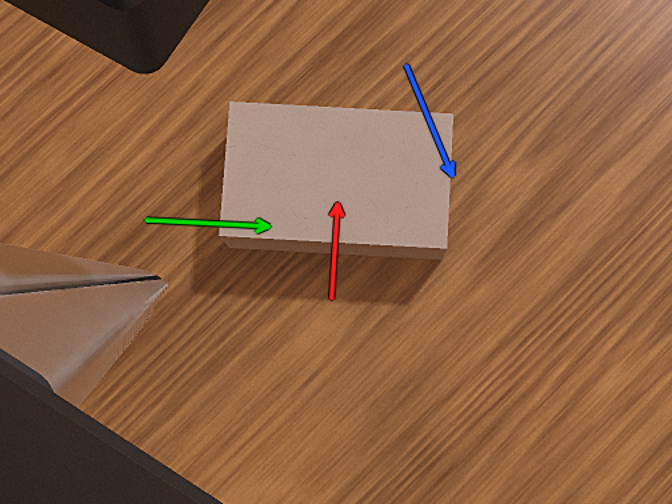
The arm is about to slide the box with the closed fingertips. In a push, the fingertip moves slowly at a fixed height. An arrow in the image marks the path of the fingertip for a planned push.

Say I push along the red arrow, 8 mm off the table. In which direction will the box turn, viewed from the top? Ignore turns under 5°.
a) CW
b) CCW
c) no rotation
c
